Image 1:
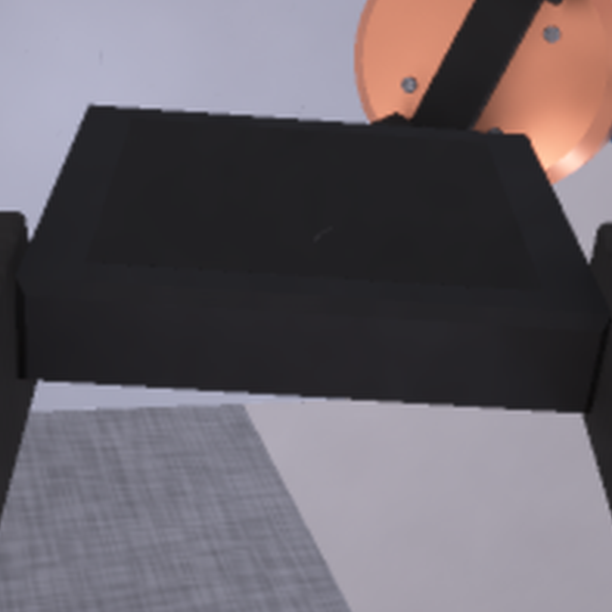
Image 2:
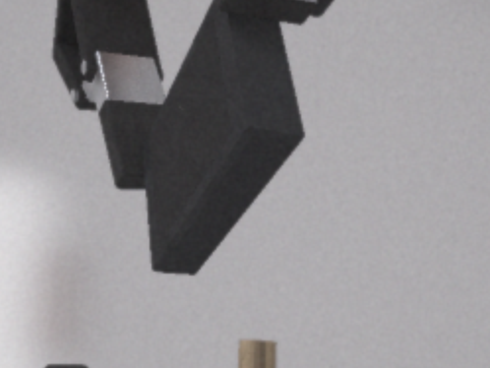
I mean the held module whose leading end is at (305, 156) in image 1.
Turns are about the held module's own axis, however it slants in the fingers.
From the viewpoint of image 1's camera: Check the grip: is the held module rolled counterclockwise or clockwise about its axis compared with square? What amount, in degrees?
3 degrees clockwise
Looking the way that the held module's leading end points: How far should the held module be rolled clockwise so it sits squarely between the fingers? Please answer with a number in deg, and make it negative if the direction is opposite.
-3
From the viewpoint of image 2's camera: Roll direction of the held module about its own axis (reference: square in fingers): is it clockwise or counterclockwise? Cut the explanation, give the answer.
counterclockwise
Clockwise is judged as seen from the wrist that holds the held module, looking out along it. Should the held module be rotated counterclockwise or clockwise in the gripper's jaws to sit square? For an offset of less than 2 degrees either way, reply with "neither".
counterclockwise
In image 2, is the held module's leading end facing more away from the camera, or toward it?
toward
